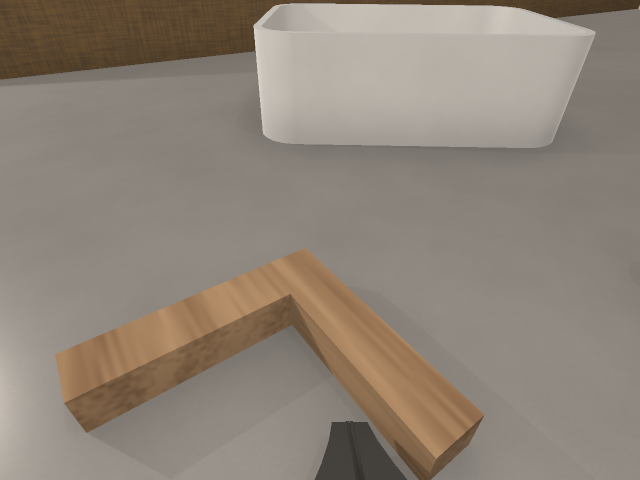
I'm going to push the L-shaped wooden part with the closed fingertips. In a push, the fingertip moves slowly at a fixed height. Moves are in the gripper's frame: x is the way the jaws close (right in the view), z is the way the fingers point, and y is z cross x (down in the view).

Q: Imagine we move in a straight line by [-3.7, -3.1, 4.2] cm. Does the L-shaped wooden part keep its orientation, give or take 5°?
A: Yes

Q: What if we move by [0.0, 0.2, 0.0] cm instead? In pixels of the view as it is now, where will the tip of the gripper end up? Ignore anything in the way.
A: [349, 442]
